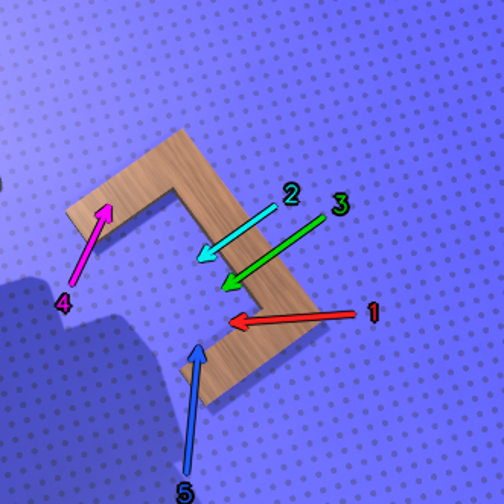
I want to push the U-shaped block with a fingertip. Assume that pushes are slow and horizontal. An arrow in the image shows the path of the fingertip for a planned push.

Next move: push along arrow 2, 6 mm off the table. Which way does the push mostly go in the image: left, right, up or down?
left

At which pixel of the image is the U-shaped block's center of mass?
[207, 255]

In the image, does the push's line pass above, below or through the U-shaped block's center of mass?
Through it

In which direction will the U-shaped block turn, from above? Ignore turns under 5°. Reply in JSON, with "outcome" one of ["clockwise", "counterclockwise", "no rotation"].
{"outcome": "no rotation"}
